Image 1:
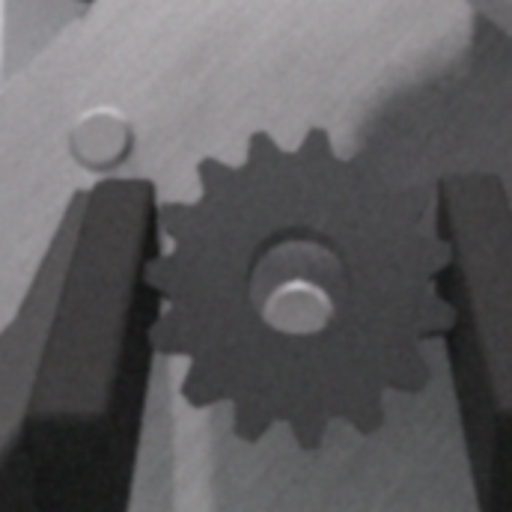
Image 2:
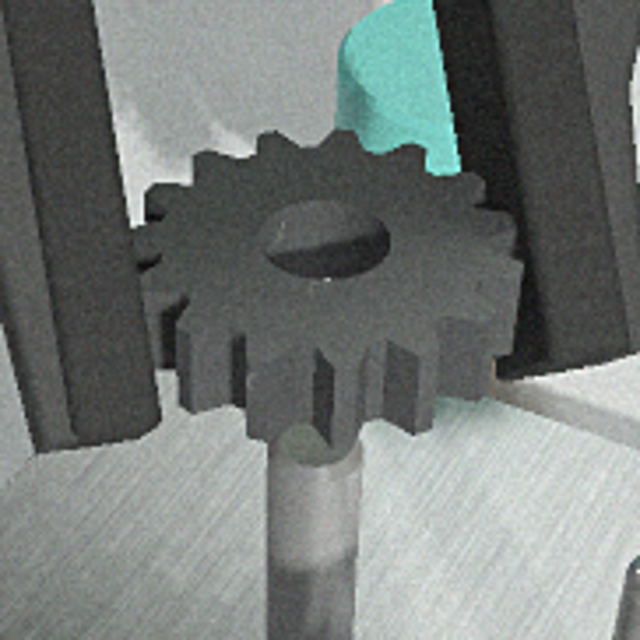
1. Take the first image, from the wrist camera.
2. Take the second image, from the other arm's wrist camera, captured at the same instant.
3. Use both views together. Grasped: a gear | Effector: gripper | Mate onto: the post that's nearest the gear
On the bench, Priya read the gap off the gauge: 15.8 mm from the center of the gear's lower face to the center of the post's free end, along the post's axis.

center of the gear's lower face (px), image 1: [299, 290]
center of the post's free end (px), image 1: [298, 317]
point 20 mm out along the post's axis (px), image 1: [297, 294]
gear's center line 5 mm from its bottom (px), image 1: [298, 283]
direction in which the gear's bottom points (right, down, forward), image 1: [0.03, 0.42, 0.91]
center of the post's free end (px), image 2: [315, 441]
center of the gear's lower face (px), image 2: [321, 318]
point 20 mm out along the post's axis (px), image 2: [321, 273]
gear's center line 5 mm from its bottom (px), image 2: [323, 273]
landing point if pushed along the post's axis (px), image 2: [316, 448]
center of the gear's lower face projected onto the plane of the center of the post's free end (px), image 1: [299, 309]
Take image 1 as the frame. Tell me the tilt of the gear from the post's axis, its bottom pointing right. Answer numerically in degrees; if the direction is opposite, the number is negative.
+0.2
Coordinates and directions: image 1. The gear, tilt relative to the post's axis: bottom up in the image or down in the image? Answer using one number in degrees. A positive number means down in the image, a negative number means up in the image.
-0.1
